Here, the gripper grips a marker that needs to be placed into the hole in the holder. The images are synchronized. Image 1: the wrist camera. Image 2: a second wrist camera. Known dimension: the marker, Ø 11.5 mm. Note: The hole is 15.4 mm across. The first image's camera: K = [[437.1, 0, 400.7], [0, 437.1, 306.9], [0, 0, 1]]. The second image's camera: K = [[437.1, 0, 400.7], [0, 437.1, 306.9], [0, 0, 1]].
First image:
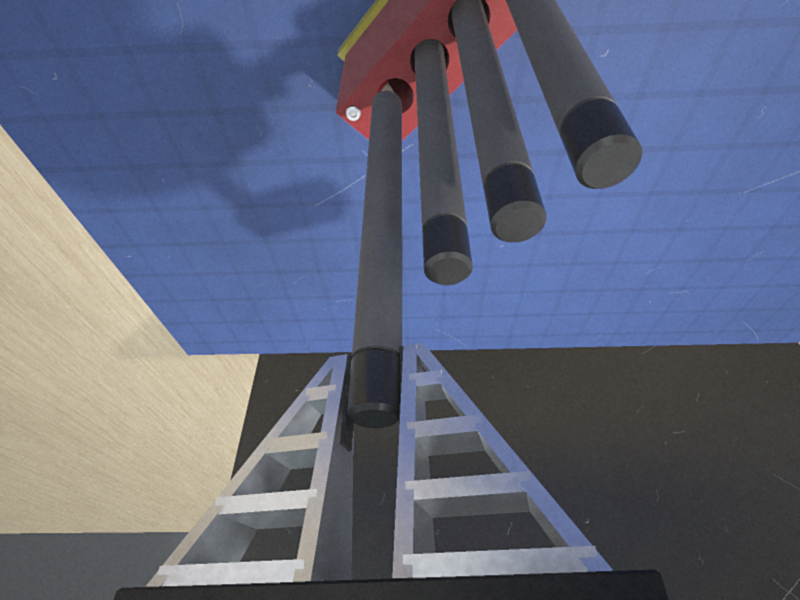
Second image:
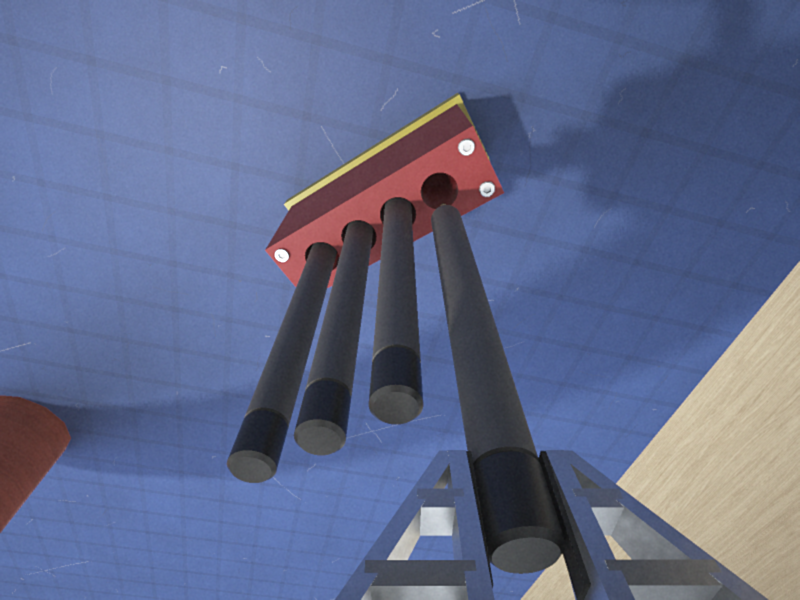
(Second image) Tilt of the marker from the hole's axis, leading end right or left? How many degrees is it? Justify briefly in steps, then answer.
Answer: Leading end at (442, 204)
50 mm back along its center line: (455, 258)
If it were straight, that would be at (455, 258)
The difference has a component of 0.0 px right
At about 3.17 px/mm, that's 0.0 / 3.17 = 0.0 mm
Its rear end leans asin(0.0 / 50) = 0° that way
=> 0°
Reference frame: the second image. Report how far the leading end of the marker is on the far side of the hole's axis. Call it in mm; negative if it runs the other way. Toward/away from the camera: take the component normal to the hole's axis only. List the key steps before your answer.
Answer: The second image: leading end at (442, 204), hole at (439, 191)
The first image: leading end at (387, 85), hole at (395, 97)
Let g be the gap along the axis, d the offset away from the second image's camera, and s the offset to the right in the second image
s ≈ 0.0 mm
In the second image it looks 5.6 mm out along the axis: 0.32 g + 0.95 d = 5.6
In the first image it looks -4.3 mm out along the axis: 0.45 g - 0.75 d + 0.49 s = -4.3
Solving: g = 0.2 mm, d = 5.8 mm
=> +5.8
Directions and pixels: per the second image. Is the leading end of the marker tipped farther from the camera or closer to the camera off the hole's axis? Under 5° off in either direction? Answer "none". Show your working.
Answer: Leading end at (442, 204)
50 mm back along its center line: (455, 258)
If it were straight, that would be at (455, 258)
The difference has a component of 0.0 px farther from the camera
At about 2.8 px/mm, that's 0.0 / 2.8 = 0.0 mm
Its rear end leans asin(0.0 / 50) = 0° that way
=> none
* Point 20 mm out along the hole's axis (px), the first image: (394, 122)
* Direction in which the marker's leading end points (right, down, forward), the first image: [0.00, -0.79, 0.61]
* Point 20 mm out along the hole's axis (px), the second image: (443, 208)
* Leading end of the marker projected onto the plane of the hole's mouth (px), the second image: (442, 204)
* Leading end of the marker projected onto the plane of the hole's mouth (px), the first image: (387, 84)
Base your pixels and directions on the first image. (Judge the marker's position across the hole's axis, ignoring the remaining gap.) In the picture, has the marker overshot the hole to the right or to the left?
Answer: It has overshot to the left.
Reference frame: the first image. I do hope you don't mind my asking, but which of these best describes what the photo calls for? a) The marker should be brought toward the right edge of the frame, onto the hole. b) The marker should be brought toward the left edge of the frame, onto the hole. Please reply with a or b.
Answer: a
